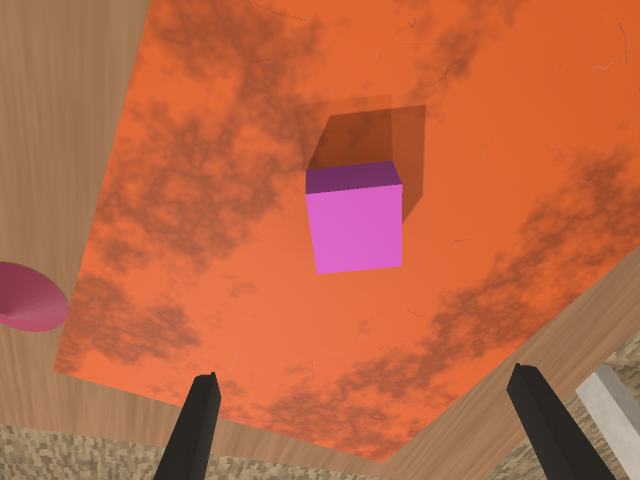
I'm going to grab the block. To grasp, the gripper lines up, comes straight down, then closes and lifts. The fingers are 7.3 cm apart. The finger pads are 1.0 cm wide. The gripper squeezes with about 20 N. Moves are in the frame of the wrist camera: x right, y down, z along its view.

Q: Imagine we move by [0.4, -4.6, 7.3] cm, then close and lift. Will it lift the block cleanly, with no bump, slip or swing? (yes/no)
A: yes

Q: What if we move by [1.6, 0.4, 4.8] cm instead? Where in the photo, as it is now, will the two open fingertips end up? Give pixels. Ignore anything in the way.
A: [295, 348] and [492, 342]

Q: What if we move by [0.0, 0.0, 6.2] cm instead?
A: [257, 329] and [438, 324]

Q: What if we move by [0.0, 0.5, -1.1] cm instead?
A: [206, 423] and [533, 413]

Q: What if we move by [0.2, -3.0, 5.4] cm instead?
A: [259, 256] and [449, 250]

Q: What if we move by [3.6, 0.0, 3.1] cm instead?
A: [353, 350] and [576, 344]

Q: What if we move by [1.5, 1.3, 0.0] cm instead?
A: [279, 436] and [571, 427]

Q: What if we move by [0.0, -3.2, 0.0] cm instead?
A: [218, 257] and [510, 249]
